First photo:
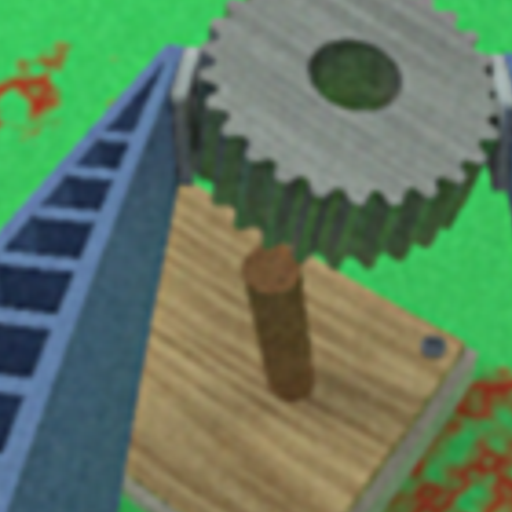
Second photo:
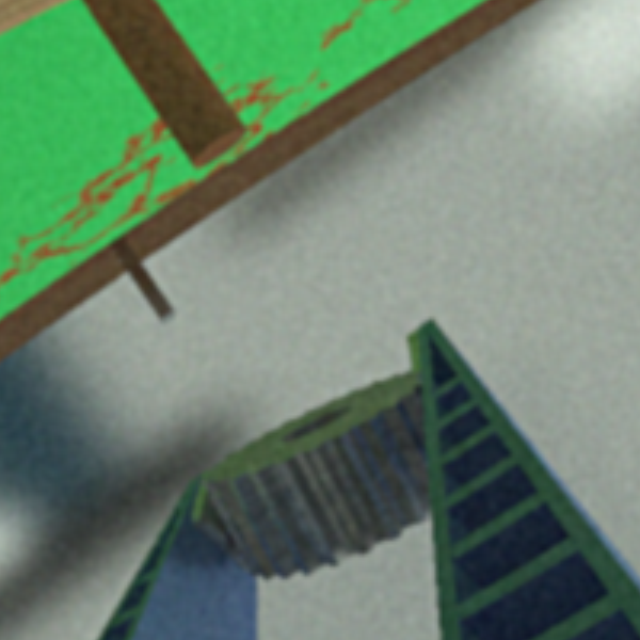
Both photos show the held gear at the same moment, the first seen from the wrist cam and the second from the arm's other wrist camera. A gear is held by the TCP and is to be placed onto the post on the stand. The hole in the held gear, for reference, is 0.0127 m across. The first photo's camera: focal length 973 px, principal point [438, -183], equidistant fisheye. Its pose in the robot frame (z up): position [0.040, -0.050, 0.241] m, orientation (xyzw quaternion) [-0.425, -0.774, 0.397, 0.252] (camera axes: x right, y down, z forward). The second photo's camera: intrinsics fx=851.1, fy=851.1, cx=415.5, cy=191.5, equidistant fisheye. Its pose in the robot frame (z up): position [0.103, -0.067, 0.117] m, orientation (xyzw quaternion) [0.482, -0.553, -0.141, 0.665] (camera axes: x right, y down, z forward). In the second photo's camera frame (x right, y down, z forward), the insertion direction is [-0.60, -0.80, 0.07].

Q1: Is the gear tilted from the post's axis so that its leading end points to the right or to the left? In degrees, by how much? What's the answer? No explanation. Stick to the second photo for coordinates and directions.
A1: 10.8° right
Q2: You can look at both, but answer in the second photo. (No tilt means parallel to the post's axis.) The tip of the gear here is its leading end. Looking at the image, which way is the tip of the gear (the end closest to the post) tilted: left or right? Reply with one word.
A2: right
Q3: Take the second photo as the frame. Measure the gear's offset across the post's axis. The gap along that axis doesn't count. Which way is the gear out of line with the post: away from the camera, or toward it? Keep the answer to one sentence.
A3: It is out of line toward the camera.
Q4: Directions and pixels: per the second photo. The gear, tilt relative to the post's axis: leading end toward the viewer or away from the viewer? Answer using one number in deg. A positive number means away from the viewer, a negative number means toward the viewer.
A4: -3.4
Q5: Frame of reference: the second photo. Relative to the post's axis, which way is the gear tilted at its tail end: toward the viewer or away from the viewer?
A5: away
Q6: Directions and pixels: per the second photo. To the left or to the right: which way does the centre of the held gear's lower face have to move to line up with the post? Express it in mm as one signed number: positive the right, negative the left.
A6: 13.6
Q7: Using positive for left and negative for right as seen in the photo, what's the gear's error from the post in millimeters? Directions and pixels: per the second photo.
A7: +13.6 mm
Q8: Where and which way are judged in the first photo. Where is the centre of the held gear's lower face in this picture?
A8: [333, 147]
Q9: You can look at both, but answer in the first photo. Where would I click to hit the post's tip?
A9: [271, 268]
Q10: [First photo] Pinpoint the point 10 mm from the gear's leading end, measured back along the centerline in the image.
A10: [346, 104]
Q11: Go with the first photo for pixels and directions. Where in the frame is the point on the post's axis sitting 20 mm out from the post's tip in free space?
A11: [262, 210]
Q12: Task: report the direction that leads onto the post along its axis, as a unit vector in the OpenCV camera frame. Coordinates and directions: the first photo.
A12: [-0.05, 0.83, 0.56]
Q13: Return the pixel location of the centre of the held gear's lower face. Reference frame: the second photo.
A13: [317, 423]
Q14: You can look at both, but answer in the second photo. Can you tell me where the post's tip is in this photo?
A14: [220, 147]
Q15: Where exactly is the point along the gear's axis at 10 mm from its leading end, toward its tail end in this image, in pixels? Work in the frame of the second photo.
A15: [345, 479]
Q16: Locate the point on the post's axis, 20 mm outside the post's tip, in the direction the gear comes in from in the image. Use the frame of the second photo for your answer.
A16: [290, 246]
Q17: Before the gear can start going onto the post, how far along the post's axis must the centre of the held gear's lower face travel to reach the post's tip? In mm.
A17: 45.2 mm
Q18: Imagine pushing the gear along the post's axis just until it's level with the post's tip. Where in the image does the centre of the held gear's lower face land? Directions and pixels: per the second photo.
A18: [151, 194]
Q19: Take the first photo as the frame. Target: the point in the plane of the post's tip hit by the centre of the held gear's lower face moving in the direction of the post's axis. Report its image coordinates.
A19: [341, 293]
